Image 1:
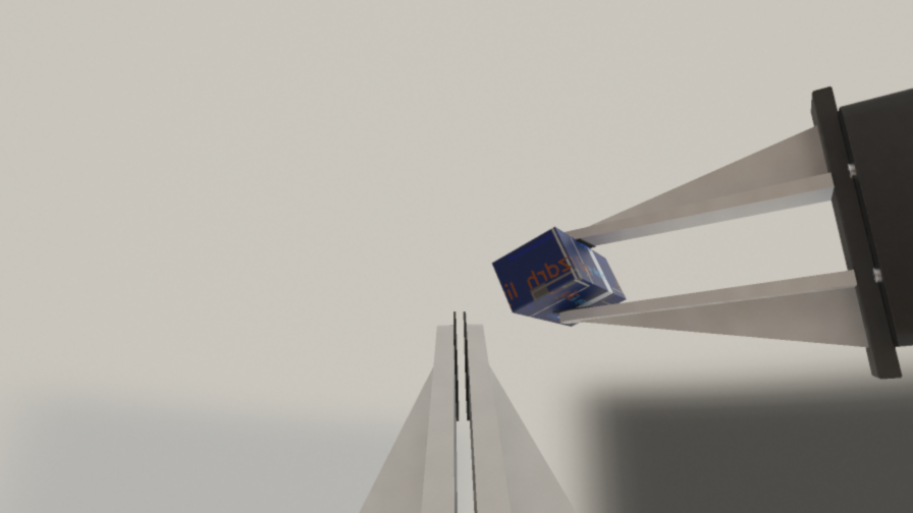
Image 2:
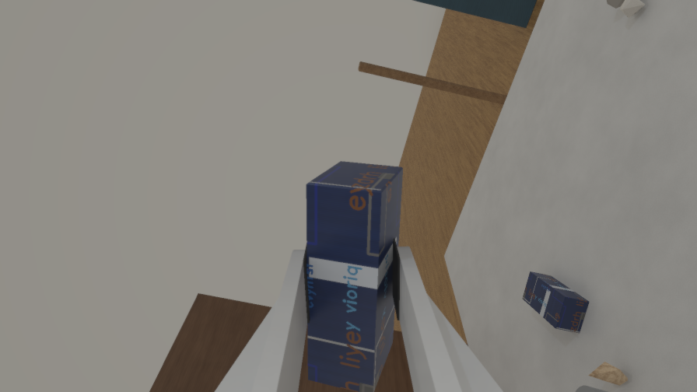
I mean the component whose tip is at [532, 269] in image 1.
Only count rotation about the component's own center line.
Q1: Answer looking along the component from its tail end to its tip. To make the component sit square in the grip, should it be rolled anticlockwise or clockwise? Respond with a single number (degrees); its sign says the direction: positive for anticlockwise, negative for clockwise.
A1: 18
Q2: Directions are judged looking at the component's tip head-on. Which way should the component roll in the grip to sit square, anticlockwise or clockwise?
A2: clockwise
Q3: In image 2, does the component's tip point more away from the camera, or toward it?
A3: away
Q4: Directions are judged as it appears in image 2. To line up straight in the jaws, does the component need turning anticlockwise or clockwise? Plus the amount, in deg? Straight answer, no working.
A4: 18° anticlockwise
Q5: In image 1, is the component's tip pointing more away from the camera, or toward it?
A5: toward
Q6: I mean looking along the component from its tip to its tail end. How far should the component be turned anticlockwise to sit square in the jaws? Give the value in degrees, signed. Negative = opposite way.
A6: -18
